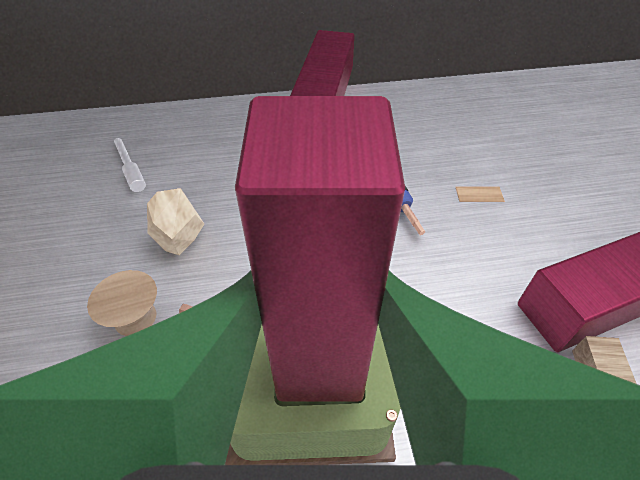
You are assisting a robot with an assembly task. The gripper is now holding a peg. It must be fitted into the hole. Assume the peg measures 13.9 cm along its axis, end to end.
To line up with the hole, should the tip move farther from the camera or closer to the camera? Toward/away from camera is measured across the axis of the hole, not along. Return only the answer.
farther
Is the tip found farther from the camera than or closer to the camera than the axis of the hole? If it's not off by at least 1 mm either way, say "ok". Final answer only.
closer
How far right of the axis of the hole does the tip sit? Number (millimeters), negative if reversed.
1
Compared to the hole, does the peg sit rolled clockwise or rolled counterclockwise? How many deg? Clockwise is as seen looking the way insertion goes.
clockwise, 2°
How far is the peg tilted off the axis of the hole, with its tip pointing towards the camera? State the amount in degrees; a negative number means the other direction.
0
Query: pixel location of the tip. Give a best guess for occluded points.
(319, 361)
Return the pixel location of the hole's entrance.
(318, 361)
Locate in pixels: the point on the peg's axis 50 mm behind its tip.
(319, 309)
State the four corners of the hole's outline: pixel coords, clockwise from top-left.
(276, 324), (358, 321), (366, 403), (273, 406)
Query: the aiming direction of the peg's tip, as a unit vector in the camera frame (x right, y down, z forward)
[0.00, 0.64, 0.77]
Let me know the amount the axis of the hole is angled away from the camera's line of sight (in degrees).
25°
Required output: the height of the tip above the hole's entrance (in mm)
4 mm
